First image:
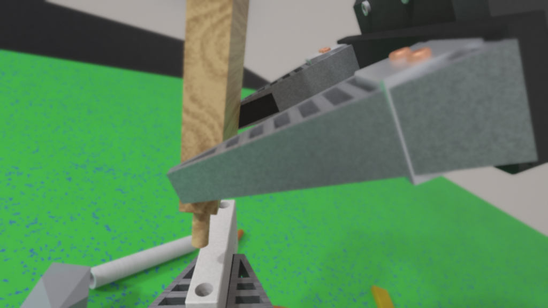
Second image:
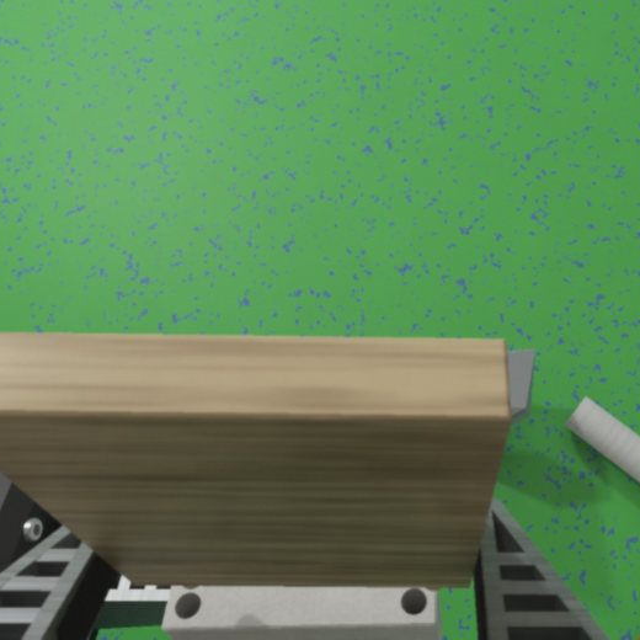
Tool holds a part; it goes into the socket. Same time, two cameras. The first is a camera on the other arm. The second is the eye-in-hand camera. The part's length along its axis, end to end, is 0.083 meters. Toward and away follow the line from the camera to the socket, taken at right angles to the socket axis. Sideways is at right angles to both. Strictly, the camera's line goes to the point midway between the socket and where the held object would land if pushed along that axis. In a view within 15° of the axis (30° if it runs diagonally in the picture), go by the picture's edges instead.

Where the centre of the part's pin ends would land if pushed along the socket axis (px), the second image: (322, 598)
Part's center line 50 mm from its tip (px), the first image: (222, 63)
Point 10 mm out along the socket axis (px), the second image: (290, 584)
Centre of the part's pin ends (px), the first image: (212, 207)
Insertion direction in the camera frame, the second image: [0.06, 0.67, 0.74]
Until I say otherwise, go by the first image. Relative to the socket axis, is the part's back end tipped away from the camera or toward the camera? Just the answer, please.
Away
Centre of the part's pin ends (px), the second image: (313, 578)
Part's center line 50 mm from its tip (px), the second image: (275, 485)
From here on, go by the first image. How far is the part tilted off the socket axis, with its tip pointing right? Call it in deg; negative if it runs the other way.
-8
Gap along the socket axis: 10.5 mm
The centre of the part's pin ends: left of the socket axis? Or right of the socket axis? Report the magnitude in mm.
Left, 0.1 mm
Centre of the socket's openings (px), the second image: (300, 603)
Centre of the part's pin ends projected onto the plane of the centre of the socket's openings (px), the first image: (214, 232)
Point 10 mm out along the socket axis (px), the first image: (213, 215)
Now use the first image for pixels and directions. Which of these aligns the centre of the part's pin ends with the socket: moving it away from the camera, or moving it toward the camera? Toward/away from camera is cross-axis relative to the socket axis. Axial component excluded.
Toward
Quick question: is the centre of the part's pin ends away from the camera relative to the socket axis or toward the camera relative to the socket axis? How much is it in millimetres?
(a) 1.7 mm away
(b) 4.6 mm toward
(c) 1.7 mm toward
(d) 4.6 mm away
d
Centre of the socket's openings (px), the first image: (215, 239)
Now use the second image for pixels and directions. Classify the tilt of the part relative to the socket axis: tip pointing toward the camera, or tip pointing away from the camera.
Away
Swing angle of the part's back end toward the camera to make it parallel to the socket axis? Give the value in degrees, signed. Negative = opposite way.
-9
